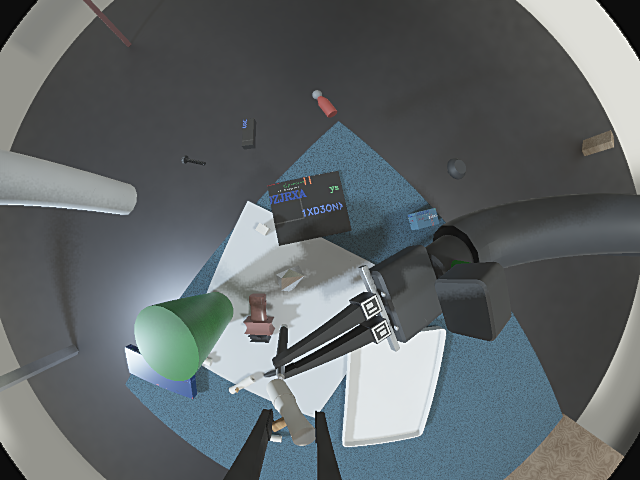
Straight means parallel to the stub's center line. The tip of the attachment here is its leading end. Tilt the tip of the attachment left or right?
Right
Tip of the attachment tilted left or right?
Left
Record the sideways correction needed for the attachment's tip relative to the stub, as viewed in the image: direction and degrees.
Right, 17°
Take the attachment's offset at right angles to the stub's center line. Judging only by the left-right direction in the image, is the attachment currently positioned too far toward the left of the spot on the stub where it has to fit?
Yes
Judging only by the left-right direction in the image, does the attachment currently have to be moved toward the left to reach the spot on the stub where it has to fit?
No
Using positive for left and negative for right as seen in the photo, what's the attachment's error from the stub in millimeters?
+2 mm
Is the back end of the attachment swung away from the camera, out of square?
No
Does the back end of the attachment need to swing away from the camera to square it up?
Yes
